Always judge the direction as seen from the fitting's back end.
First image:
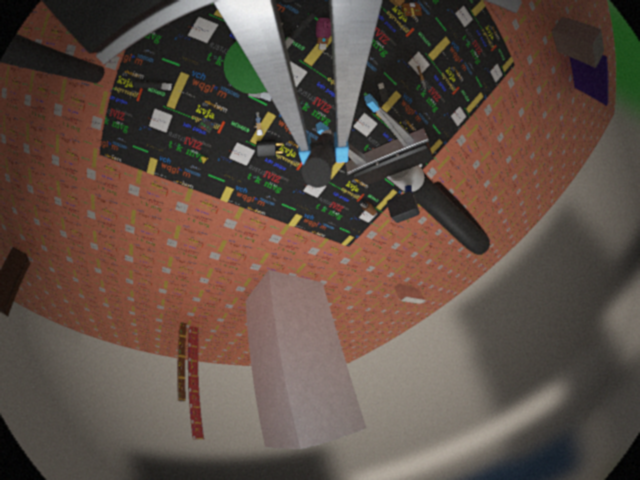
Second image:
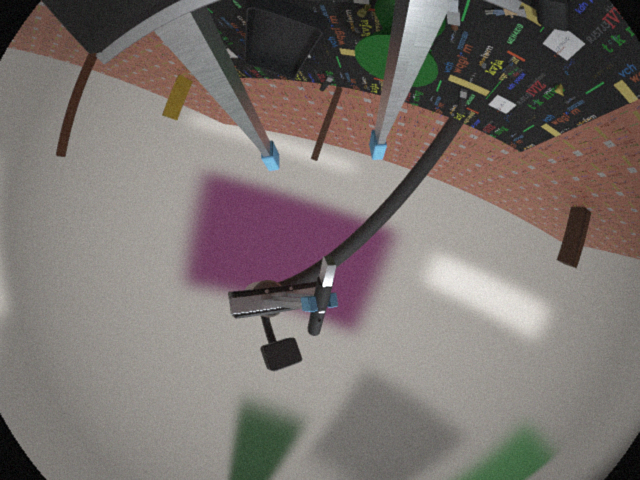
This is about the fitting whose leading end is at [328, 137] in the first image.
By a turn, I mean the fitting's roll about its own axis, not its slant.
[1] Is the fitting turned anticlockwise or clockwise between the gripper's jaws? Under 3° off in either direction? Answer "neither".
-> Anticlockwise
